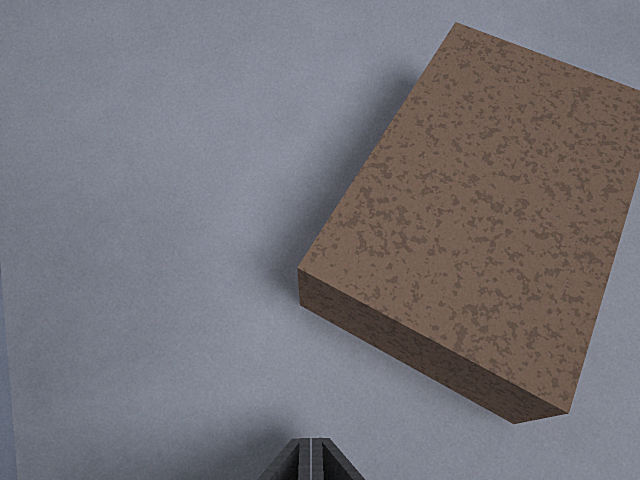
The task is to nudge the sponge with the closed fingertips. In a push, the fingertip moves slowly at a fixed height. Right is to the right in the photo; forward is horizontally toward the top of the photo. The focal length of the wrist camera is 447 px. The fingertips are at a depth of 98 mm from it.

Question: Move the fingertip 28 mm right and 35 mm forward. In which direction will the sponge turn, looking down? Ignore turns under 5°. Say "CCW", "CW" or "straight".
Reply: straight

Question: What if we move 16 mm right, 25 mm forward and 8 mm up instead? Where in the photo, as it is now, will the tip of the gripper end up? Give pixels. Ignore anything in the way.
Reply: (381, 340)
